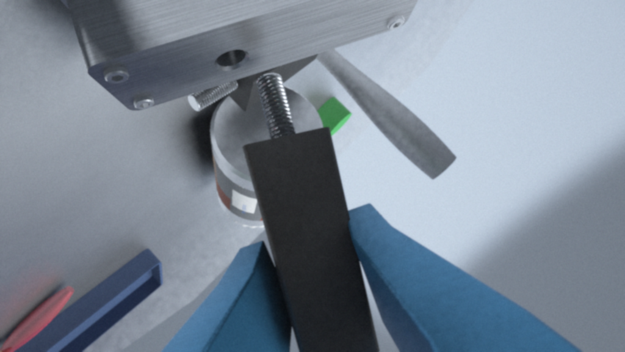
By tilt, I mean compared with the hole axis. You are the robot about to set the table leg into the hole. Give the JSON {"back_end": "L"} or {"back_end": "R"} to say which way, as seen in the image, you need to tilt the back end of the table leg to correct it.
{"back_end": "R"}
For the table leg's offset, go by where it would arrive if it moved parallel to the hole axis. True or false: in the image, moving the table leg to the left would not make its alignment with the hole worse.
True
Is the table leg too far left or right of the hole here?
right
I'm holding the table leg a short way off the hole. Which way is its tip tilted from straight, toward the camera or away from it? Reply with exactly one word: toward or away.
away
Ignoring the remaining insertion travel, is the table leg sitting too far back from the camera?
Yes.
